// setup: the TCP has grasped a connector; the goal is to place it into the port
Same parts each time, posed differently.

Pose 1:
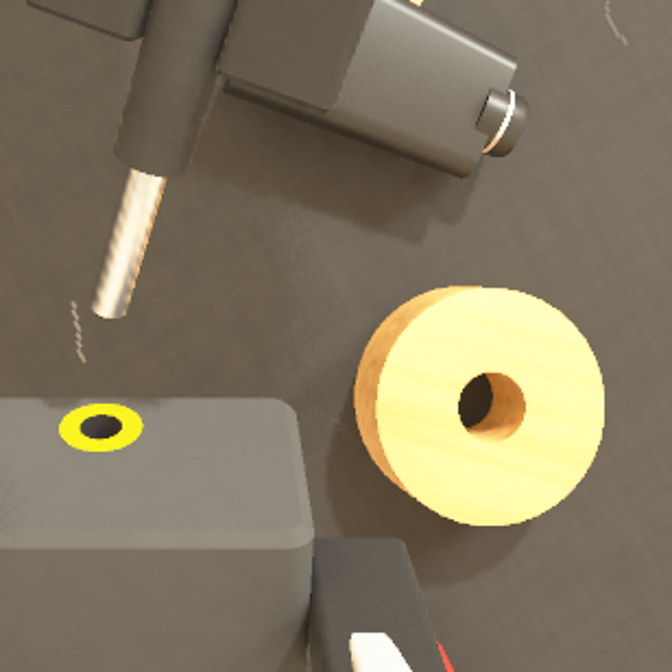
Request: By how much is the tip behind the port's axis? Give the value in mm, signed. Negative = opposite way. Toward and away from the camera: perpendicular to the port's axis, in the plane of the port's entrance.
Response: 1
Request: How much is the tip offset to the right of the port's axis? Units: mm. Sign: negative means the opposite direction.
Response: 1
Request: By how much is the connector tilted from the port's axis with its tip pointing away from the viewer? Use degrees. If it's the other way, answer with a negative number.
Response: 5
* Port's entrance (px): [101, 427]

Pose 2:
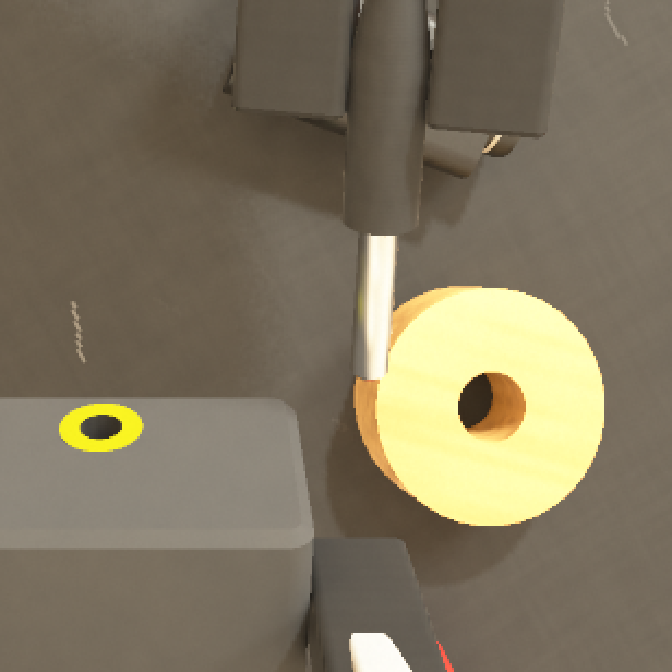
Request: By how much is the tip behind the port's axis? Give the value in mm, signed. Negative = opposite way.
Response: 4
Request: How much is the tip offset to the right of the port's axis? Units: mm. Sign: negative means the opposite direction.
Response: 29
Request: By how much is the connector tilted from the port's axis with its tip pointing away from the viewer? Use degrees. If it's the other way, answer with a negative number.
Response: 0
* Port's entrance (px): [101, 427]

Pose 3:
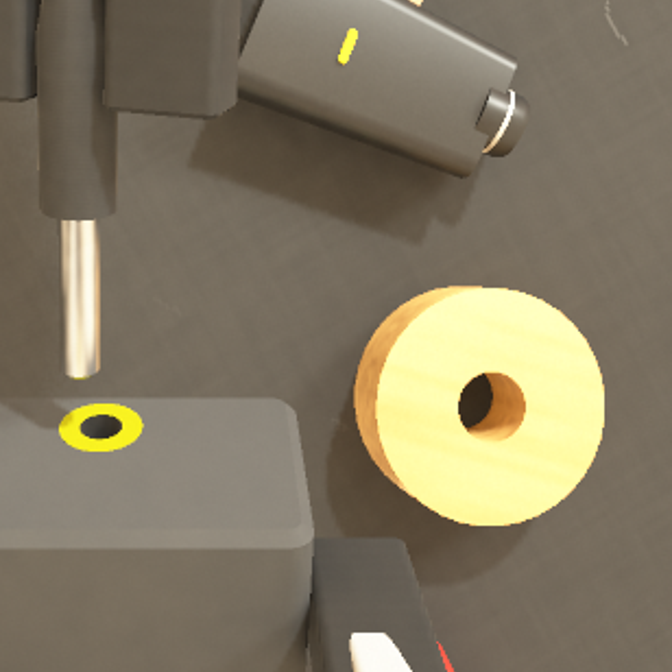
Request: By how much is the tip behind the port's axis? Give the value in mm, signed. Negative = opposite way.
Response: -1
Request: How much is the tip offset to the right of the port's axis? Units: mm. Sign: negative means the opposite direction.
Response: -2
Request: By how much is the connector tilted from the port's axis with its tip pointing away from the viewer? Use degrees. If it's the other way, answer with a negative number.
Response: -5
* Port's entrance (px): [101, 427]

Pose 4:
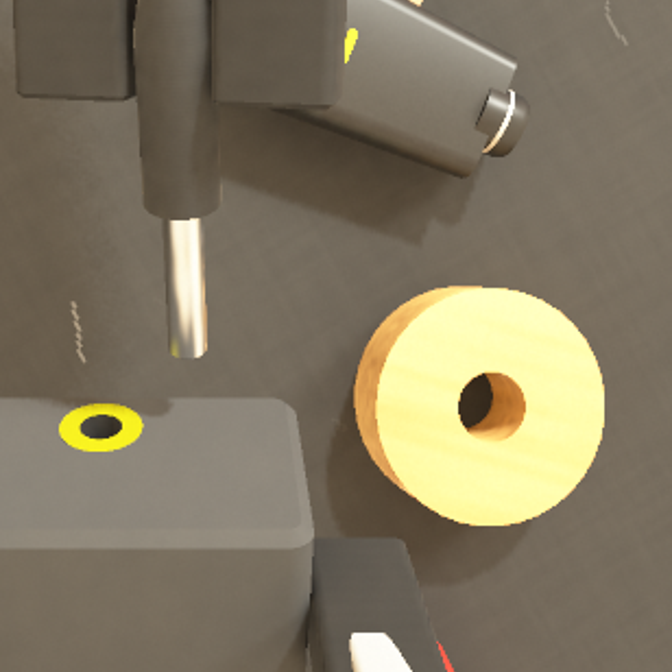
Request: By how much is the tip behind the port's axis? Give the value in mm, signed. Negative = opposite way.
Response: 1
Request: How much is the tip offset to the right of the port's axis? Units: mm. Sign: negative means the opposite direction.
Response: 9
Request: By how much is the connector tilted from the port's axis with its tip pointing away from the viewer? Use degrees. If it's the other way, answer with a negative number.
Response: 5
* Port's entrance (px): [101, 427]

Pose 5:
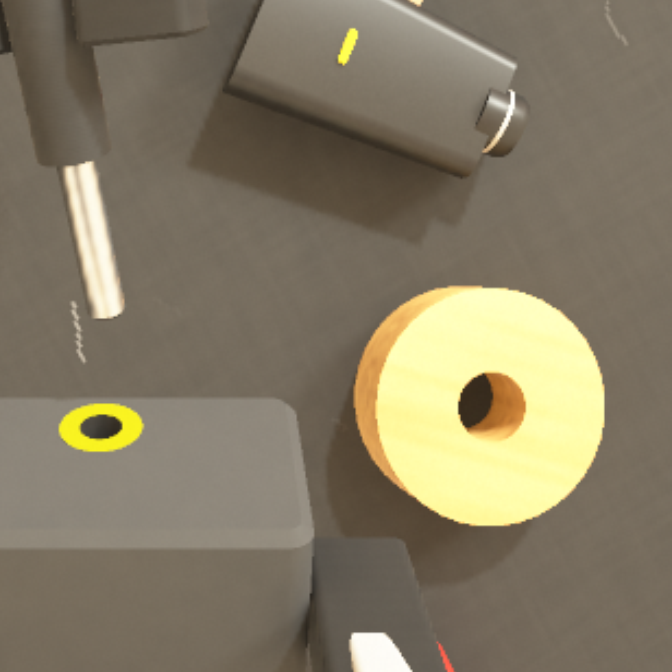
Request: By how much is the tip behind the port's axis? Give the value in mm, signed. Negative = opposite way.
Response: 3
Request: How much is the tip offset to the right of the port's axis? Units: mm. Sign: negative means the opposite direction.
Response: 1
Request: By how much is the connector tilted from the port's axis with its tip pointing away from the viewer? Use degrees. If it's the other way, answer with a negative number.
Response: -3
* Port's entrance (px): [101, 427]
